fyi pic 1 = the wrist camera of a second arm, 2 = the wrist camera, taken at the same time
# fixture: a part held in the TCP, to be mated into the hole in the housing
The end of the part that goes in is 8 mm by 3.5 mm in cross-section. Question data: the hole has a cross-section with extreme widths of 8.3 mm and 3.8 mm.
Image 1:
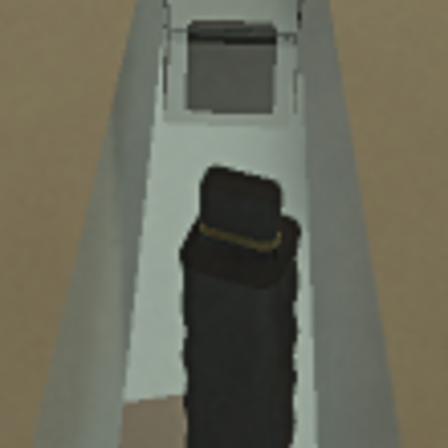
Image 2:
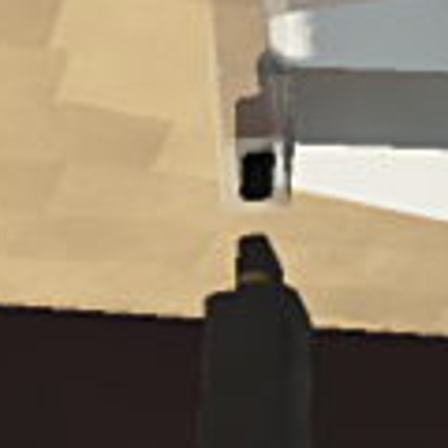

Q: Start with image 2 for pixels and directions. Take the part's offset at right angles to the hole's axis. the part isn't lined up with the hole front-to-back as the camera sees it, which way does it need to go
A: forward, toward the camera
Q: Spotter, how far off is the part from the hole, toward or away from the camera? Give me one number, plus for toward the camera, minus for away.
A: -1 mm
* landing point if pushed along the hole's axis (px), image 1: (243, 100)
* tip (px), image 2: (260, 254)
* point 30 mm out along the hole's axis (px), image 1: (221, 352)
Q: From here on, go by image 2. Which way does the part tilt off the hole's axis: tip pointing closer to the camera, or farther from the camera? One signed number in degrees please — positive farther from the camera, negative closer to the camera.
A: -1
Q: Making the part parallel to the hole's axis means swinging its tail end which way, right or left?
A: right
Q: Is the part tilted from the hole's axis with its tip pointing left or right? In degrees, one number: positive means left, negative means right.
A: -7
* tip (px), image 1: (240, 183)
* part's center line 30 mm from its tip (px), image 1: (240, 395)
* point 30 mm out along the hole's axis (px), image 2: (282, 411)
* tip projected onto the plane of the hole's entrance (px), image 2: (253, 184)
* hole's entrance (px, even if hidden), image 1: (229, 102)
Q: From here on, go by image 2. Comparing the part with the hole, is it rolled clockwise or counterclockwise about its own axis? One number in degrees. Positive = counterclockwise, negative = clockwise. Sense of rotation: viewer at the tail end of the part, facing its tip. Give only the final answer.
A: 19
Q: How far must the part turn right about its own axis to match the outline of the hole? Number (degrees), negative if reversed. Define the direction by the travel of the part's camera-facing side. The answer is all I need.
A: 19
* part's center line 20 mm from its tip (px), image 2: (255, 417)
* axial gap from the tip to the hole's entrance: 9 mm
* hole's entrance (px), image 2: (257, 176)
